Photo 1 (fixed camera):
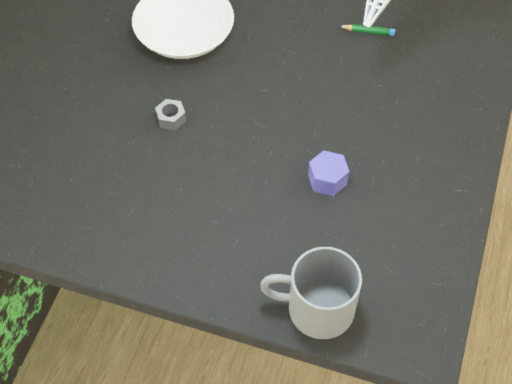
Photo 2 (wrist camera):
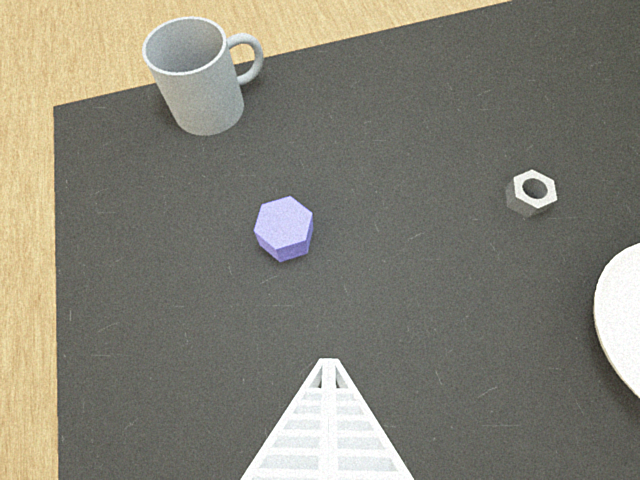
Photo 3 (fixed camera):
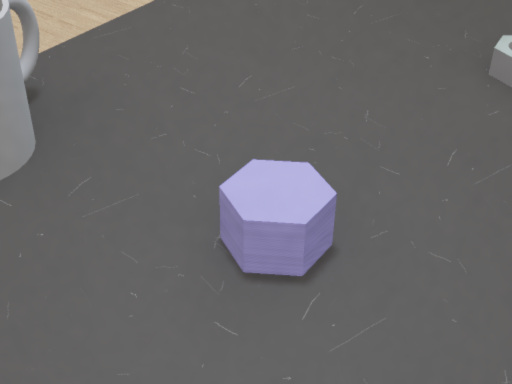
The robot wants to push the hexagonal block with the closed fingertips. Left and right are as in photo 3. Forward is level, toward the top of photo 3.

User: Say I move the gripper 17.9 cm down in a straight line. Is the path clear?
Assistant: No.
